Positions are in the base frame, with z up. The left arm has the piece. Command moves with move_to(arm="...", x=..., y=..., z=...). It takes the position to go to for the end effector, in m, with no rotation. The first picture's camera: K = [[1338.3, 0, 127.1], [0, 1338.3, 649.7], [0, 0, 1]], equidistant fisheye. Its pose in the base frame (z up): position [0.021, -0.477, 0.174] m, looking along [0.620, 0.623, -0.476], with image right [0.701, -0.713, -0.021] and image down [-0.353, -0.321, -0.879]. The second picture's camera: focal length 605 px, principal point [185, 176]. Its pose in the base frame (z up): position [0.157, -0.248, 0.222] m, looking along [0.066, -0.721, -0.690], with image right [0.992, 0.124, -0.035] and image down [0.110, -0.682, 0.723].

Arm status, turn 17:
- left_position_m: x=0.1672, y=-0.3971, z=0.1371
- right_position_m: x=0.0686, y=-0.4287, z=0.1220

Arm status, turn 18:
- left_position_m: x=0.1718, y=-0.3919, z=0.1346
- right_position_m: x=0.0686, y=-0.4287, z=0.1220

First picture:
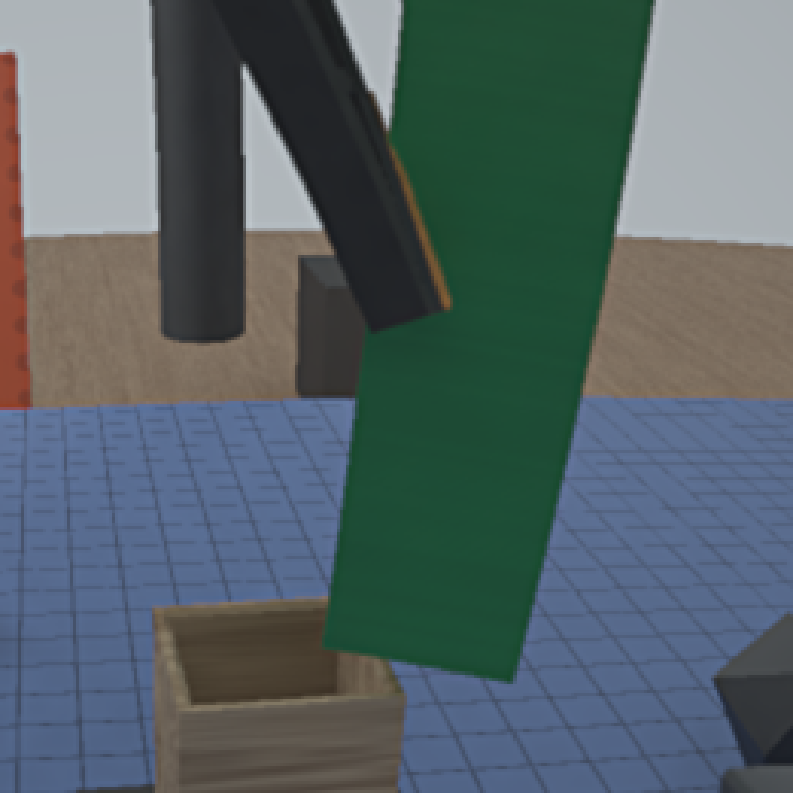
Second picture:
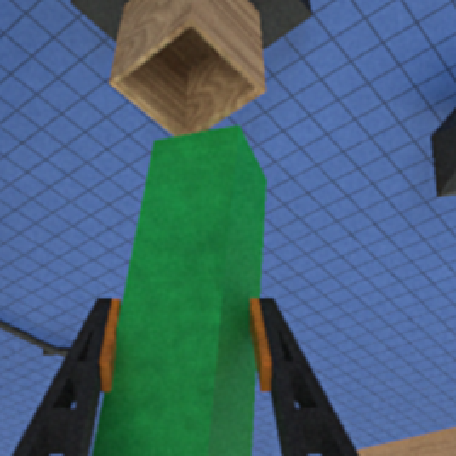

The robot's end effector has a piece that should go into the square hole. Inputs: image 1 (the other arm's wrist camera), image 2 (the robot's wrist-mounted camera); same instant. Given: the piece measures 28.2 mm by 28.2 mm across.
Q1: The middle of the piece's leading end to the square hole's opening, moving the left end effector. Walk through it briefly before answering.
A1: Now at x=0.1718, y=-0.3919, z=0.1346
Move by x=-0.0108, y=0.0206, z=-0.0095
x: 0.1718 - 0.0108 = 0.1610
y: -0.3919 + 0.0206 = -0.3713
z: 0.1346 - 0.0095 = 0.1251
Answer: move_to(arm="left", x=0.1610, y=-0.3713, z=0.1251)
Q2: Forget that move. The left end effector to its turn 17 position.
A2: move_to(arm="left", x=0.1672, y=-0.3971, z=0.1371)
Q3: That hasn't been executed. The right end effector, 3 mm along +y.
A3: move_to(arm="right", x=0.0686, y=-0.4257, z=0.1220)
